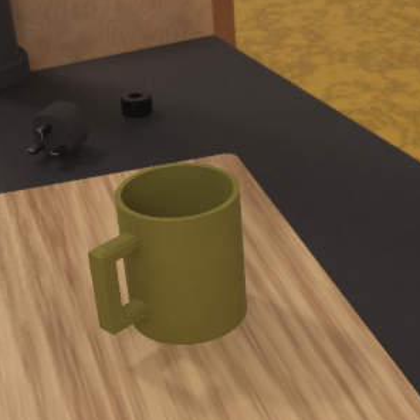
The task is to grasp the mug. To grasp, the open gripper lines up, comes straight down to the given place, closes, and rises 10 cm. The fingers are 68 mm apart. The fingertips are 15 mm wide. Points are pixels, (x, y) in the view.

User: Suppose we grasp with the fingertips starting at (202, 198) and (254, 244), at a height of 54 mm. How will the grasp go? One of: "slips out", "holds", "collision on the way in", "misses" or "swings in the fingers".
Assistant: slips out
